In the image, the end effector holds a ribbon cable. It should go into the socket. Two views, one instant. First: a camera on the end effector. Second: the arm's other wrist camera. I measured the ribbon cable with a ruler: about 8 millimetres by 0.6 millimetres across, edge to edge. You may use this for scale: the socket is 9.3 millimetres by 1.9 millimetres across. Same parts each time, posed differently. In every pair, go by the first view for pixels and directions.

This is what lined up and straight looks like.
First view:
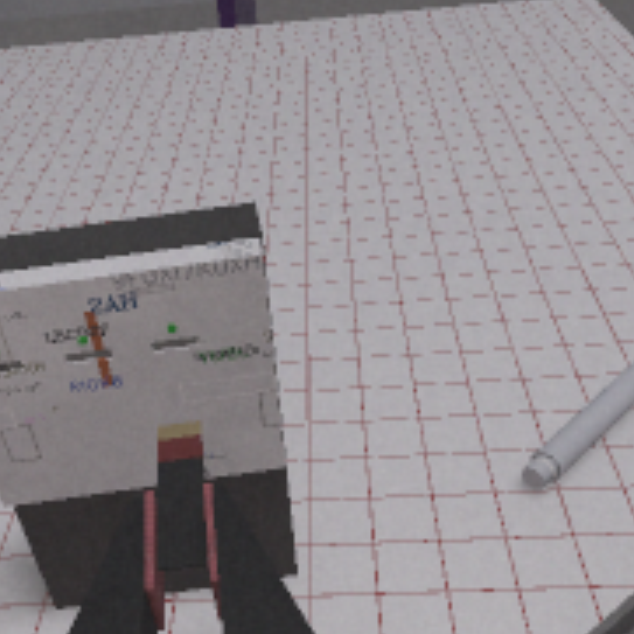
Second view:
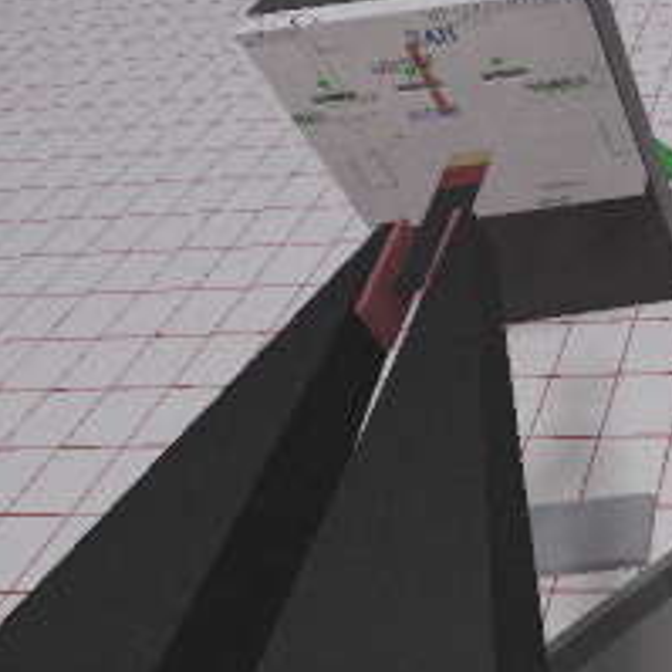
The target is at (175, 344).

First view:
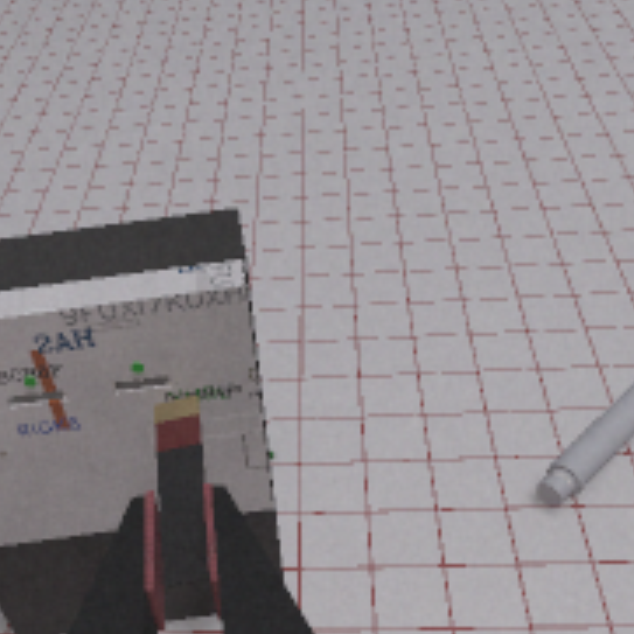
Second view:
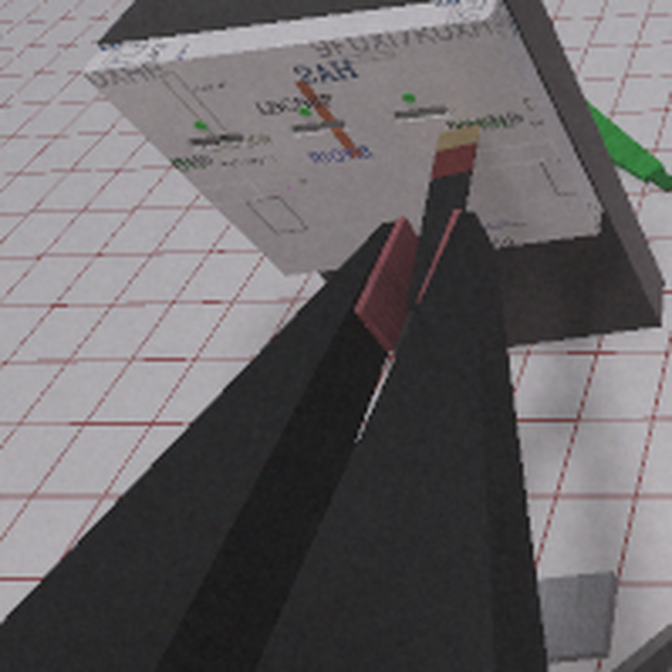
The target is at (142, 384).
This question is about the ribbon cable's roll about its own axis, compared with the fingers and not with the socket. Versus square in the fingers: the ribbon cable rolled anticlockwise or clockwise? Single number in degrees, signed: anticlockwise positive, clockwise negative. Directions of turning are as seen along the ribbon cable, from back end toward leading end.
9
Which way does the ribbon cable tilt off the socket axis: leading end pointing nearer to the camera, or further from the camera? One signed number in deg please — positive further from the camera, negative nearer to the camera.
-11
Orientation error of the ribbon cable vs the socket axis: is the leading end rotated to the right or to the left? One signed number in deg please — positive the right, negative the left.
-1
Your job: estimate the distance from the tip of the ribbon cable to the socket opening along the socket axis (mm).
0 mm

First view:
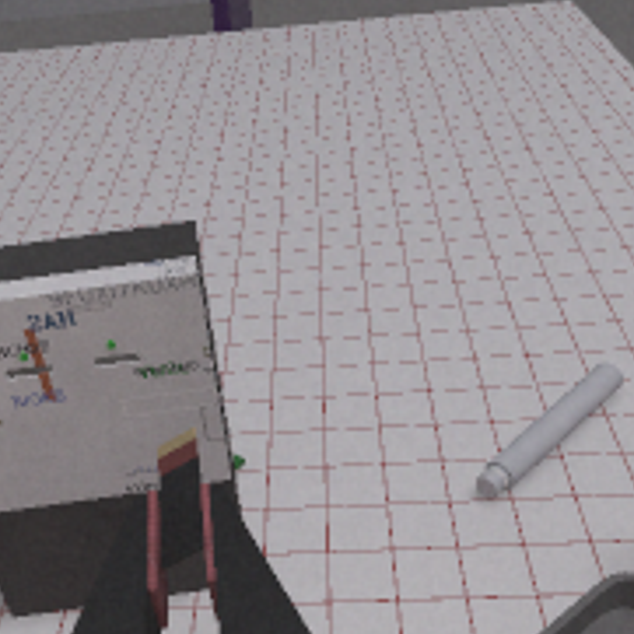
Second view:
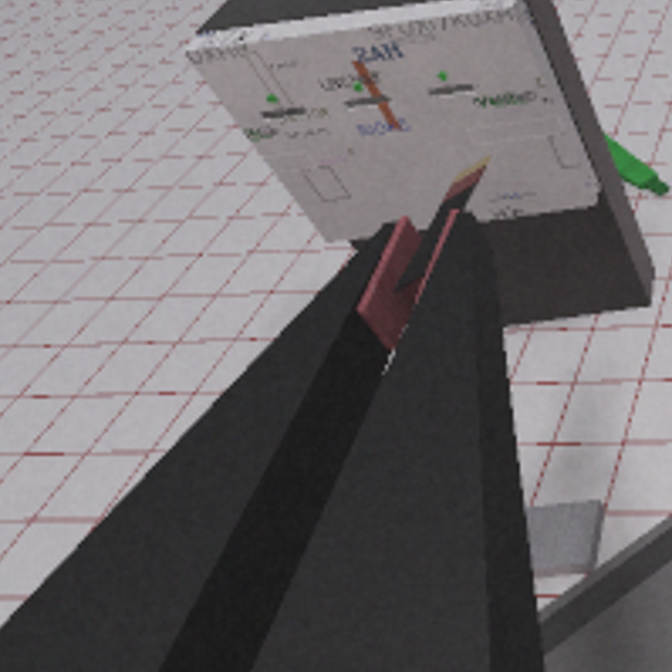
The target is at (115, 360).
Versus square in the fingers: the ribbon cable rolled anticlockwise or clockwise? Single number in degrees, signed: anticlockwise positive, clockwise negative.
23
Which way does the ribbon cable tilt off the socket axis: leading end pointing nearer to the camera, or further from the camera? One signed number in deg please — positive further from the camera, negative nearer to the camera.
8
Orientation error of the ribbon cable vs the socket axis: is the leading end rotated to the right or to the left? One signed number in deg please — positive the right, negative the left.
0
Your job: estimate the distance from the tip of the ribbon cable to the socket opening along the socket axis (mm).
29 mm

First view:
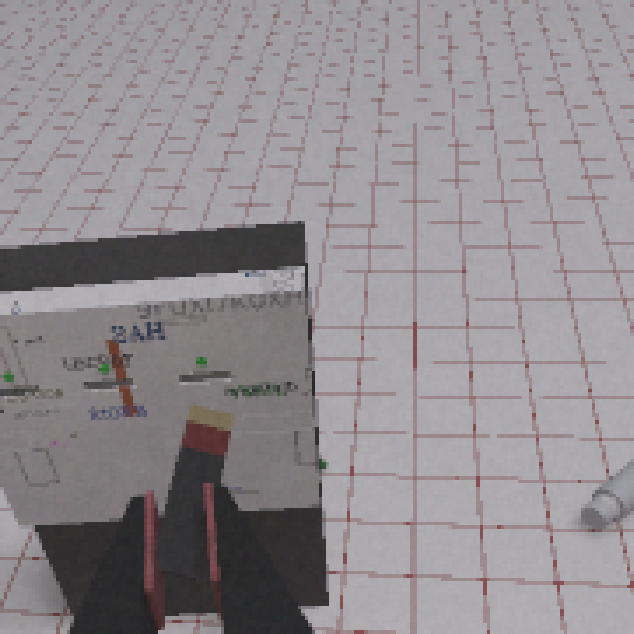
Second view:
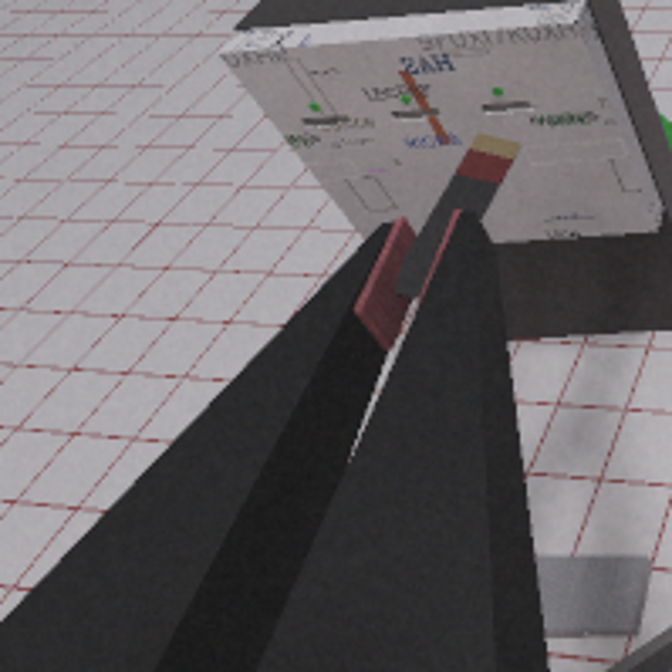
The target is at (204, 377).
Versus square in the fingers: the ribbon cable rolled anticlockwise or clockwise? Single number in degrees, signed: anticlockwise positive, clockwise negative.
-18
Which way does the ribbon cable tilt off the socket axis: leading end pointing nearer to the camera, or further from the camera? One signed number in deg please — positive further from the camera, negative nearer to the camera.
-6
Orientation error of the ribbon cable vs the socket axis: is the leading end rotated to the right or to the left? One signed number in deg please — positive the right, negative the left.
7
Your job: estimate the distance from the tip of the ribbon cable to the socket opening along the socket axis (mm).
10 mm
